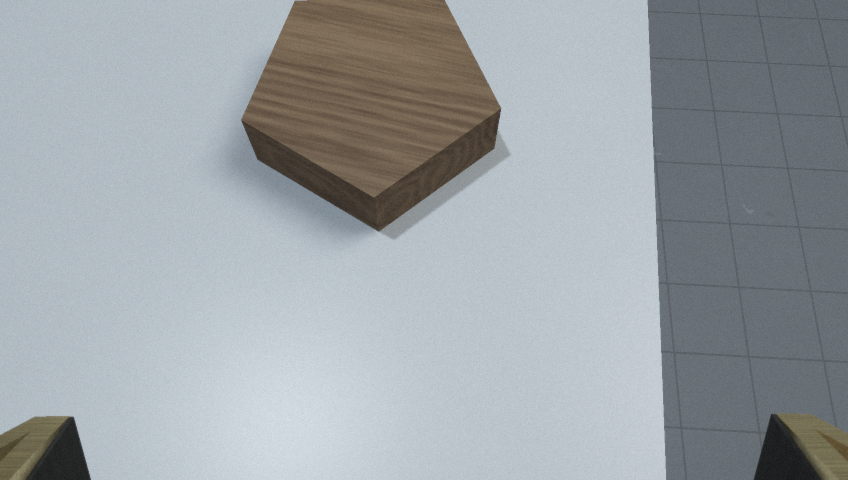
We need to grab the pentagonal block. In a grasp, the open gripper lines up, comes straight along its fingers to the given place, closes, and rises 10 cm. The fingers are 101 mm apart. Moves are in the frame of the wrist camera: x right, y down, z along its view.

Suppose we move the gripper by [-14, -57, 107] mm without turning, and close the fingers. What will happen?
It slips out as the fingers close.

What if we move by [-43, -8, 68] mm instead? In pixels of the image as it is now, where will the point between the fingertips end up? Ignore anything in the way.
[250, 340]

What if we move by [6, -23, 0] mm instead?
[462, 305]

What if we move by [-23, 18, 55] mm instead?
[321, 458]

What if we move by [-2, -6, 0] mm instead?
[406, 420]

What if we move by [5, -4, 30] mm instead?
[448, 388]

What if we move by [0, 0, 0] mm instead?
[423, 459]

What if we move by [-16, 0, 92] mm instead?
[366, 355]
